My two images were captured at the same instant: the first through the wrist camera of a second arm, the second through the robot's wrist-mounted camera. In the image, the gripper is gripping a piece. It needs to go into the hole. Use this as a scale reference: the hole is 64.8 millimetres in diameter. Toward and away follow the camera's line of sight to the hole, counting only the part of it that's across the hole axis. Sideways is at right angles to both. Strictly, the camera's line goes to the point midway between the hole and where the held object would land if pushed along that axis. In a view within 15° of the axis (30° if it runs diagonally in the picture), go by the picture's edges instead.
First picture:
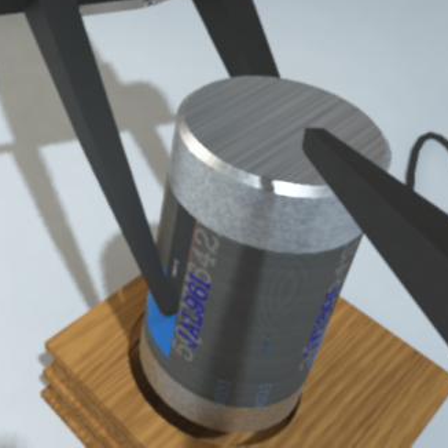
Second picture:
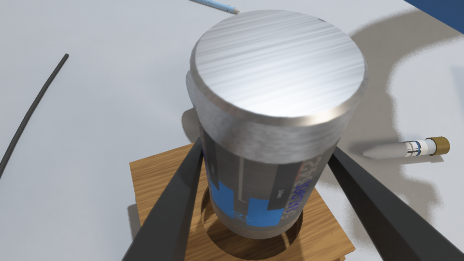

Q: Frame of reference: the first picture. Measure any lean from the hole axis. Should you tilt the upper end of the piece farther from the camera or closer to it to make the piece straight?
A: closer

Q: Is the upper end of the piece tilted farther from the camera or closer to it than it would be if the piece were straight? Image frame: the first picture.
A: farther

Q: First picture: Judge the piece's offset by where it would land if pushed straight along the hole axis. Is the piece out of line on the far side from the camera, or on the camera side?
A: On the camera side, 5.5 mm.

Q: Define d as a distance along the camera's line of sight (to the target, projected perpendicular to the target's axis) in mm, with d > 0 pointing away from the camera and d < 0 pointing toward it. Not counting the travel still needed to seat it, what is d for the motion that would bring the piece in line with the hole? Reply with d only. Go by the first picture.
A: 5.5

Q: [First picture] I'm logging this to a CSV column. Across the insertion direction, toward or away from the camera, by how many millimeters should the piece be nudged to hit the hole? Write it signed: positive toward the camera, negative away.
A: -5.5

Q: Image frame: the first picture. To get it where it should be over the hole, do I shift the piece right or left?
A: left

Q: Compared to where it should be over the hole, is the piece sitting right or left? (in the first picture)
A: right

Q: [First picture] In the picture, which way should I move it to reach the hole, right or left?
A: left

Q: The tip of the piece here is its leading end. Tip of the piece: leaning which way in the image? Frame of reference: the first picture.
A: Right

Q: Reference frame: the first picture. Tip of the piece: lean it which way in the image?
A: Left

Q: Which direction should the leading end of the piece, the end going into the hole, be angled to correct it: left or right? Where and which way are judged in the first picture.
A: left
